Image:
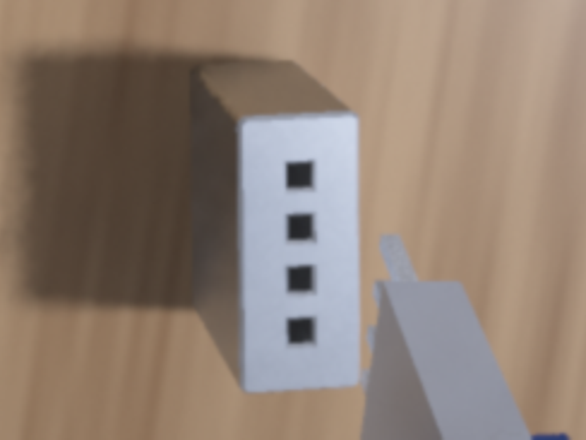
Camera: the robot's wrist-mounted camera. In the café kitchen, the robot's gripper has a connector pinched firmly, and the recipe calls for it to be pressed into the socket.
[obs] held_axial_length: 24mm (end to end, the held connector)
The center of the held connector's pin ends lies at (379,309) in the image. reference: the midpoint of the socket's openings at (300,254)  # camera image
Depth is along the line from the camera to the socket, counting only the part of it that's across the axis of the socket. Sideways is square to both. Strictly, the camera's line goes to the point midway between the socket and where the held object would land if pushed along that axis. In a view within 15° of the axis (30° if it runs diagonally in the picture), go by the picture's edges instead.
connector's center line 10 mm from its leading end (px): (415,407)
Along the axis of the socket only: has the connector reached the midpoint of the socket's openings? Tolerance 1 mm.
no
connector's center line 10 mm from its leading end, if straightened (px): (432,372)
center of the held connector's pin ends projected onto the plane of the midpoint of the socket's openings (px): (329,252)
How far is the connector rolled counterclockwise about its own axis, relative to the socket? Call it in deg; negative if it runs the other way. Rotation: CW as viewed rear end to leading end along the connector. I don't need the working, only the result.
0.0
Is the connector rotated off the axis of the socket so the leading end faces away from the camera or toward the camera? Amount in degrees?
toward, 10.4°
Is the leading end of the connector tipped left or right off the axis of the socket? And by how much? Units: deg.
right, 16.9°
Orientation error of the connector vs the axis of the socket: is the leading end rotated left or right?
right
